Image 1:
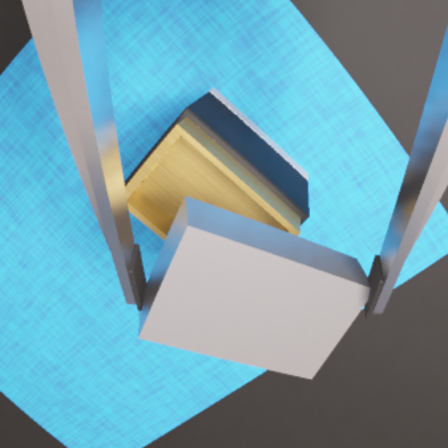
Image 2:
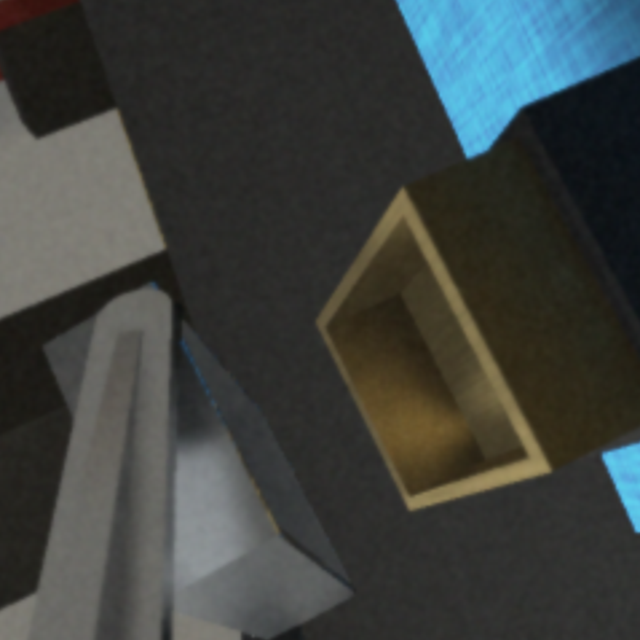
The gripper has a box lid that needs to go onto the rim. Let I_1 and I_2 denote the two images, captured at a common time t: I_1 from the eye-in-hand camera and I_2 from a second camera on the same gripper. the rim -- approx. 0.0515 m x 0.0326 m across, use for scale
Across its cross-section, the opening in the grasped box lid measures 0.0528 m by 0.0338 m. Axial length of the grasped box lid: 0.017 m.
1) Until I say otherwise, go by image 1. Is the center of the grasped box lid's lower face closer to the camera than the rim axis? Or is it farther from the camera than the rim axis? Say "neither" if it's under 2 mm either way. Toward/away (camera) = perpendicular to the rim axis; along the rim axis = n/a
Farther
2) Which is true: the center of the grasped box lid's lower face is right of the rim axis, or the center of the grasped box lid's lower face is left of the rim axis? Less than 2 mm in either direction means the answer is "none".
Right
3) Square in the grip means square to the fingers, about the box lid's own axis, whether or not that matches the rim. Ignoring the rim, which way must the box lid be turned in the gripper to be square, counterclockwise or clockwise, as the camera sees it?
It must be turned counterclockwise in the gripper.
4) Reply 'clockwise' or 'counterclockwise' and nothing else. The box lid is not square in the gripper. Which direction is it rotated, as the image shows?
clockwise
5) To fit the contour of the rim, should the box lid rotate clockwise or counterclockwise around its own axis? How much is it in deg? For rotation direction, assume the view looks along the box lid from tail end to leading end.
16° clockwise
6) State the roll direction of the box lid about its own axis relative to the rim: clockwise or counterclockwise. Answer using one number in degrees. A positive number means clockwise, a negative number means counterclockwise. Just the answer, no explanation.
-16
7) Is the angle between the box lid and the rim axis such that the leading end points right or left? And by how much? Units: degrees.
15° left
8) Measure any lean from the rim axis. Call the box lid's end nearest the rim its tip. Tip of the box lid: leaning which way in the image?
Left
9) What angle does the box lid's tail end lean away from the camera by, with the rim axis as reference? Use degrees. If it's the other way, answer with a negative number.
+4
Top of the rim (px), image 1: (206, 215)
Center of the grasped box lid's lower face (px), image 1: (248, 278)
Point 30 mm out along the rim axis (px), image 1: (187, 255)
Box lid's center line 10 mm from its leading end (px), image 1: (254, 299)
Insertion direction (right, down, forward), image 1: [0.00, -0.50, 0.87]
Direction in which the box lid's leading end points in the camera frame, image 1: [-0.23, -0.60, 0.76]
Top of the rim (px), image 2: (406, 379)
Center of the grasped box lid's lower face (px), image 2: (269, 457)
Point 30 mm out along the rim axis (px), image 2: (194, 478)
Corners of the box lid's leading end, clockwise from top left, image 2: (153, 280), (261, 410), (357, 593), (280, 534)
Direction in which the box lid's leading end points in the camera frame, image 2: [0.87, -0.49, -0.09]
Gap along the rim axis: 17.1 mm
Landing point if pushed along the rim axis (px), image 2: (371, 409)
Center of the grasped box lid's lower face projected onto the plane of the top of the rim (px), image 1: (253, 254)
